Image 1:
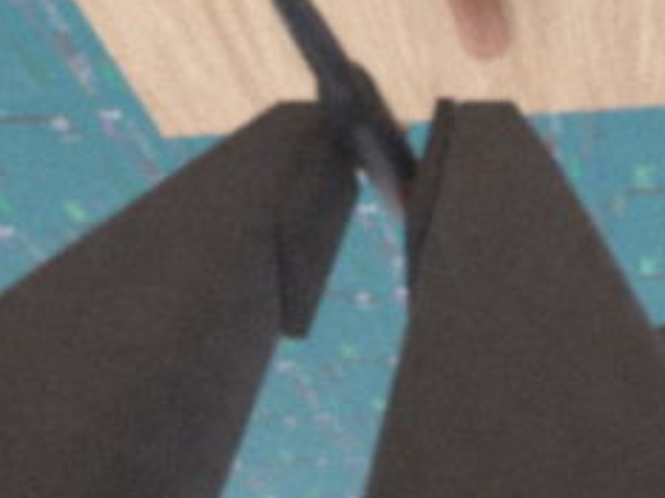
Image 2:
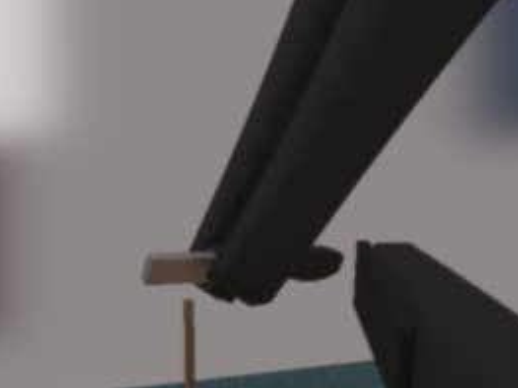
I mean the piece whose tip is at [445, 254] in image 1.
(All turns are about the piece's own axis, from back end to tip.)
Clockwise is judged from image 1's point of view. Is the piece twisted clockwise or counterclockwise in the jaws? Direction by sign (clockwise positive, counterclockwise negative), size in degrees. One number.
-31
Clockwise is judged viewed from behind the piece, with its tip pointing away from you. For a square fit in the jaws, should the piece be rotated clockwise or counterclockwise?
Clockwise
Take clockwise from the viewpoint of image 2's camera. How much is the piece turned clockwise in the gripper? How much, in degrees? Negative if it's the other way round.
31
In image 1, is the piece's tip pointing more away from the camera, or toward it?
Away
